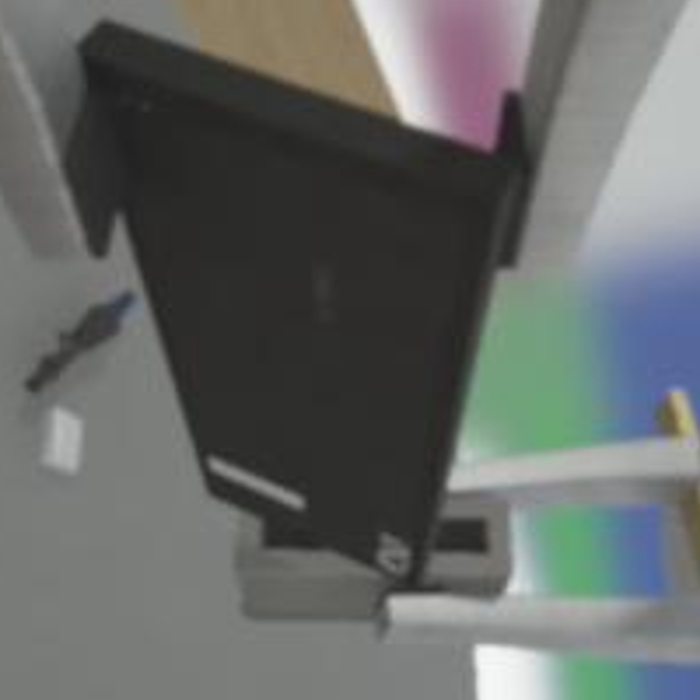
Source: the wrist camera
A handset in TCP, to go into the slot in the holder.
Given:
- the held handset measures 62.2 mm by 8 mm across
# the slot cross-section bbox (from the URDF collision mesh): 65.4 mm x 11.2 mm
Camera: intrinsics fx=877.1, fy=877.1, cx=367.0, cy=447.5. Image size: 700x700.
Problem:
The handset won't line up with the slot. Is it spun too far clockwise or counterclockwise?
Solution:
It's spun 25° too far clockwise.

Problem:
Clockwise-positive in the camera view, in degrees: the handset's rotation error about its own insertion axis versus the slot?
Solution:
25°

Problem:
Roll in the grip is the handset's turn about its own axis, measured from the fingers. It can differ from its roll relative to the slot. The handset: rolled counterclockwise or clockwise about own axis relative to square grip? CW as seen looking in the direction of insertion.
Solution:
Clockwise

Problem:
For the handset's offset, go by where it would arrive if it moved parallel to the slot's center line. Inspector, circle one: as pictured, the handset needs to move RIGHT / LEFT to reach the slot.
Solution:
Right

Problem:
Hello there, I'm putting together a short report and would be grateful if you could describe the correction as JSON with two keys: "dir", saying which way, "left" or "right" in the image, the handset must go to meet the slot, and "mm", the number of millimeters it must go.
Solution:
{"dir": "right", "mm": 16.0}

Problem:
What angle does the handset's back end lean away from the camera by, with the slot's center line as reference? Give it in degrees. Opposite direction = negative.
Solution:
0

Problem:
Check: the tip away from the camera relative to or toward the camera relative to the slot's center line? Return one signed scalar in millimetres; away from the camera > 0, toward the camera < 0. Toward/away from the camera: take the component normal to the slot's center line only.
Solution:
-6.1

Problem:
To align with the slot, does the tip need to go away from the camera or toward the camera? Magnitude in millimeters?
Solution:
6.1 mm away

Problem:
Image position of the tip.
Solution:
(317,529)

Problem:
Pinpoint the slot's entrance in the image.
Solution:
(375,533)

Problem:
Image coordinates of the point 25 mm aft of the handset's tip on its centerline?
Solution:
(314,487)

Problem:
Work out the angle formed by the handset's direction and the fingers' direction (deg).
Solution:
4

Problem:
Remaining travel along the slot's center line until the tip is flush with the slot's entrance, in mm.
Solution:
Unclear from this far: probably 7 to 33 mm. A closer look would help.

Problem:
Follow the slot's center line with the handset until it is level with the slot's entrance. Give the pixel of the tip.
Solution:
(318,553)

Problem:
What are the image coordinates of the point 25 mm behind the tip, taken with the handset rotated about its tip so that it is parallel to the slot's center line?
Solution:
(314,487)
